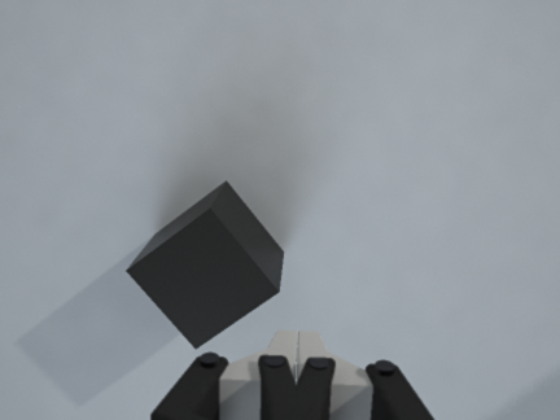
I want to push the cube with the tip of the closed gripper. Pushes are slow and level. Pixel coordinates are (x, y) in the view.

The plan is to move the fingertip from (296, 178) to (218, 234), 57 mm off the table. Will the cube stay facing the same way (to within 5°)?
No
